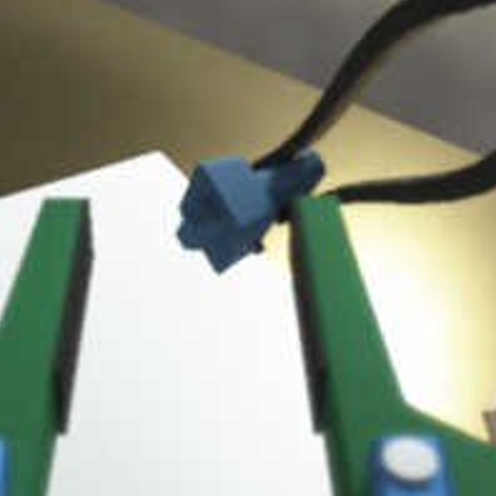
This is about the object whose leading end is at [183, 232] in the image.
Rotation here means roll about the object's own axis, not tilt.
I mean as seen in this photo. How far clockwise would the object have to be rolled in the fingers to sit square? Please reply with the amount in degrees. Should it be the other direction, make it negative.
14
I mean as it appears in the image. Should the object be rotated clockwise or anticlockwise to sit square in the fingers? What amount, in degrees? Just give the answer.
14° clockwise
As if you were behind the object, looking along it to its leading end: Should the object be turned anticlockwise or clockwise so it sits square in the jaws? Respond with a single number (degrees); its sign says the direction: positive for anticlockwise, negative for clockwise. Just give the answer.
14
